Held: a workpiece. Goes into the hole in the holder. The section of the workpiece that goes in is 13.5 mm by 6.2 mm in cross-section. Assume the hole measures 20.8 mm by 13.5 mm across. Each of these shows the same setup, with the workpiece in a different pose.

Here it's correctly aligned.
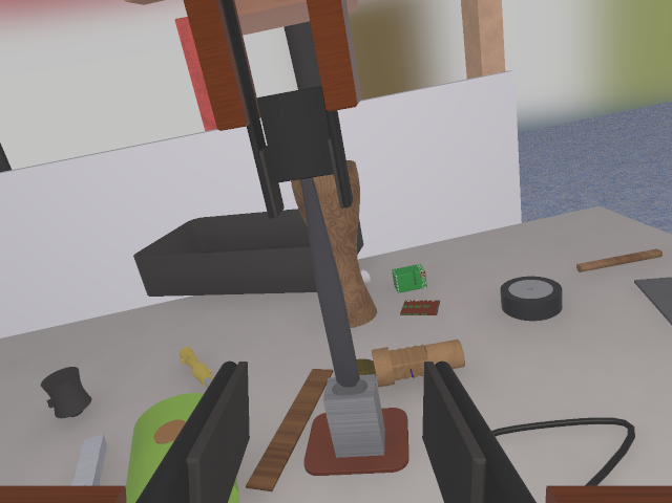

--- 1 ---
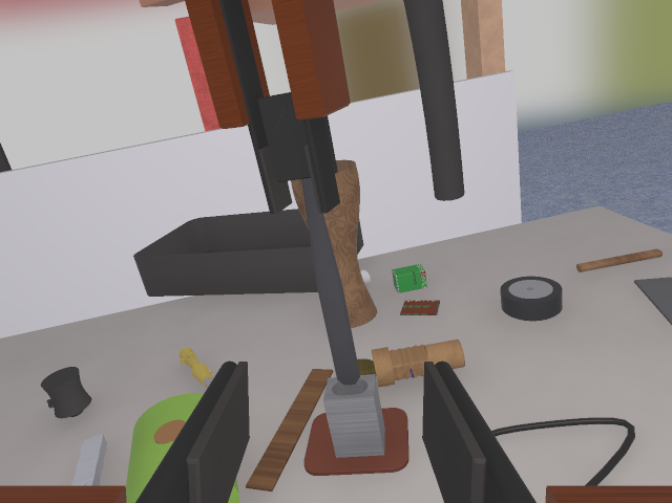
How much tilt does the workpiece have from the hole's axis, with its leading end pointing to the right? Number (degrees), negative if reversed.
0

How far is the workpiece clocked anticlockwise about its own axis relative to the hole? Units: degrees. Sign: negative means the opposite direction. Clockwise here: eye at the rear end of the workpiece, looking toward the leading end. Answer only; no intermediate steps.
0

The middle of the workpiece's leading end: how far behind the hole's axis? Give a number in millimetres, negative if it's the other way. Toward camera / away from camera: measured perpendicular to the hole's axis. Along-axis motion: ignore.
2.4
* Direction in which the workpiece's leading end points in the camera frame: [0.18, 0.92, 0.36]

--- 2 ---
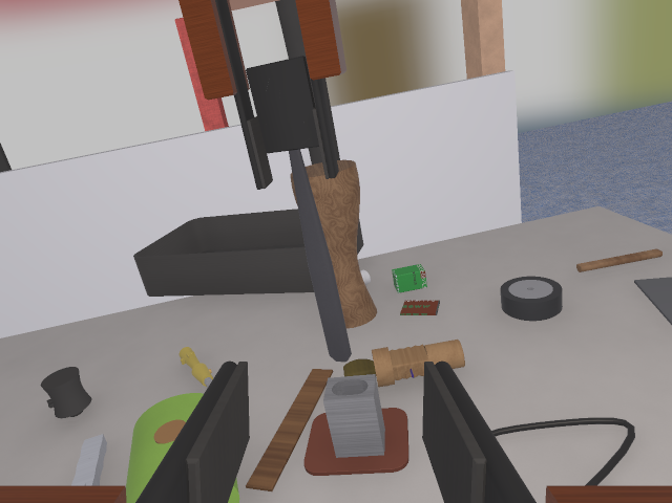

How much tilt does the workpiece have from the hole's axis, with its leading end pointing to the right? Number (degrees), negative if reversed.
1

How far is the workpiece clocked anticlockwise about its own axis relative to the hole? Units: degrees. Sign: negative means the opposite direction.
-15

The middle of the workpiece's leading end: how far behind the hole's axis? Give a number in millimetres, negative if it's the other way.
6.2
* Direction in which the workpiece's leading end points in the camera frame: [0.19, 0.91, 0.36]

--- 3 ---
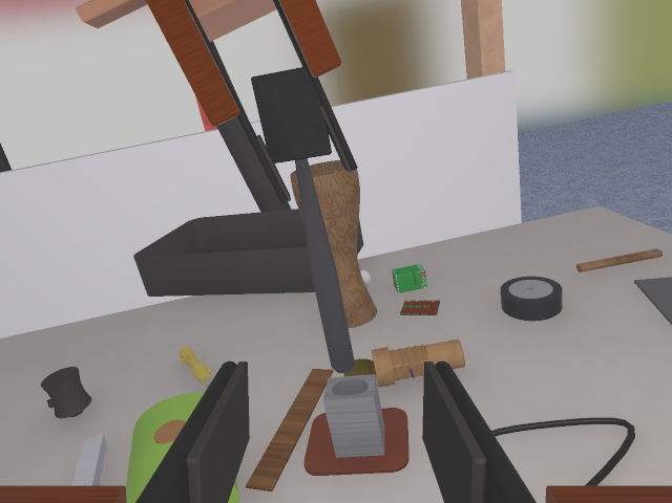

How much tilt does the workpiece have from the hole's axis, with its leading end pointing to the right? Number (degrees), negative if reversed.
0

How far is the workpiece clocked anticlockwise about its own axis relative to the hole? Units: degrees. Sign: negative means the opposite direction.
0

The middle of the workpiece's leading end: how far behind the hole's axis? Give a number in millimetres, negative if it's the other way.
1.3
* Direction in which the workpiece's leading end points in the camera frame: [0.18, 0.92, 0.35]

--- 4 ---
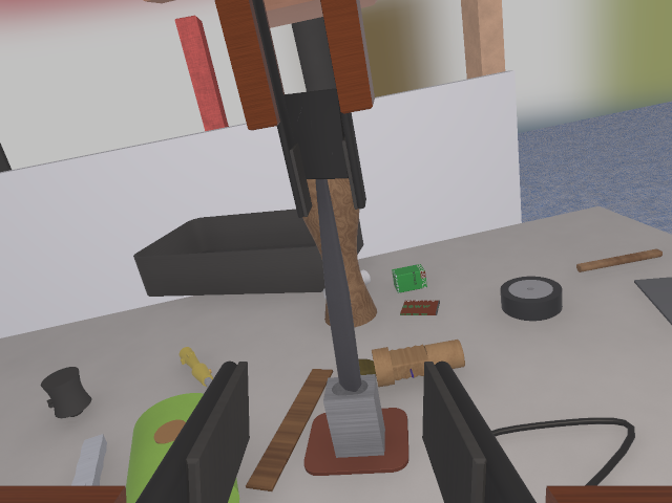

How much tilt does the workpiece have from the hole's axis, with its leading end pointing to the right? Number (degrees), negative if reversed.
-3

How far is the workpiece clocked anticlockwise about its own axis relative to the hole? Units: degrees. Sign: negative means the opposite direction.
-21

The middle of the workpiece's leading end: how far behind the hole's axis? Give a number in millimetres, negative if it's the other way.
-2.1
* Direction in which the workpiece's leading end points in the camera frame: [0.13, 0.93, 0.35]

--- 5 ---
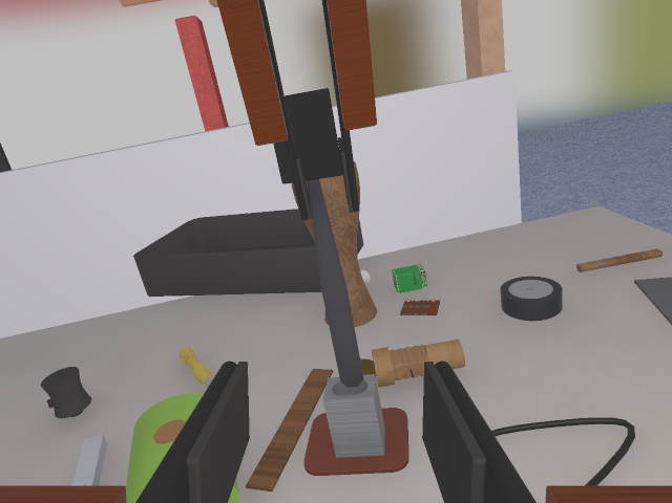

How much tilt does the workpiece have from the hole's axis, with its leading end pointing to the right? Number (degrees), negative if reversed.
0

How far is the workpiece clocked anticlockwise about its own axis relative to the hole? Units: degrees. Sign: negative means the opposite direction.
0

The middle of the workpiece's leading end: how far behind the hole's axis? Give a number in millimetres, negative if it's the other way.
1.3
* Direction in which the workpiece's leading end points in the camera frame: [0.17, 0.92, 0.36]

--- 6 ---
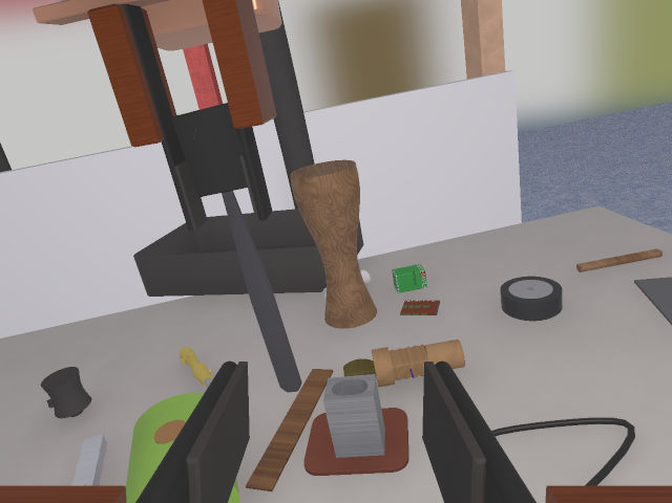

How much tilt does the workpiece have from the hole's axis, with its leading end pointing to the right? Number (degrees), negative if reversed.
3

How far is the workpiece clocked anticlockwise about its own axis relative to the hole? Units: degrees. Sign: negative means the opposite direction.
-4

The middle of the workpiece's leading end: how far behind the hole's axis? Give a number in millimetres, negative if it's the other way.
9.2
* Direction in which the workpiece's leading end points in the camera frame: [0.24, 0.91, 0.34]

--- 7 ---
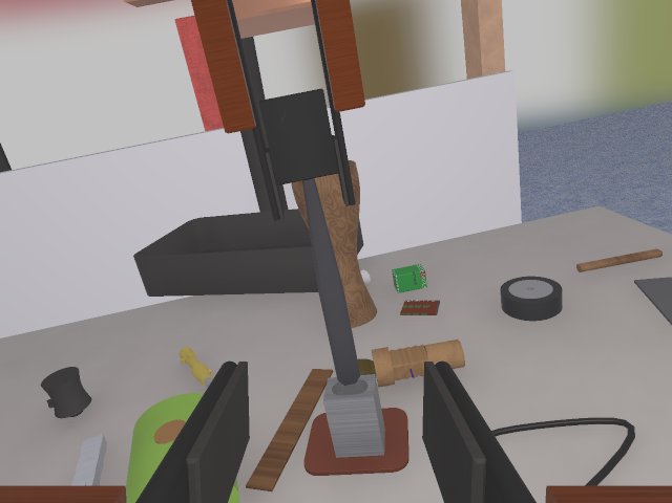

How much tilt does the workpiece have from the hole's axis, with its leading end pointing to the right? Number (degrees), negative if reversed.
0

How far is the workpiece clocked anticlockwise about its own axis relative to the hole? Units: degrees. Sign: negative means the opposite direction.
12

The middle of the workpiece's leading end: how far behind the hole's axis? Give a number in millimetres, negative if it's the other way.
4.1
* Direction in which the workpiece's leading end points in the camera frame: [0.18, 0.92, 0.36]
